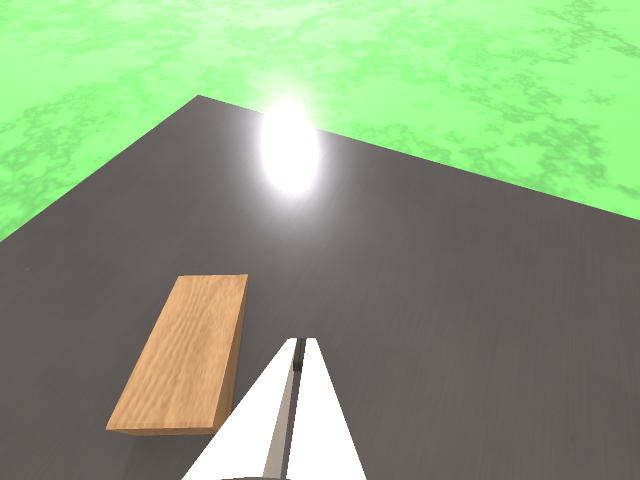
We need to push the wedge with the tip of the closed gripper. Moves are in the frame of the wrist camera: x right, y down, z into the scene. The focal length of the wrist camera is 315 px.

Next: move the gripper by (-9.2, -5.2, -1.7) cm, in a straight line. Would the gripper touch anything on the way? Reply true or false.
false

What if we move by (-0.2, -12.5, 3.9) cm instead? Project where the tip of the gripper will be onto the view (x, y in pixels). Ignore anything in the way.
(303, 131)

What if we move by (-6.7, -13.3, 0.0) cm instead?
(176, 90)
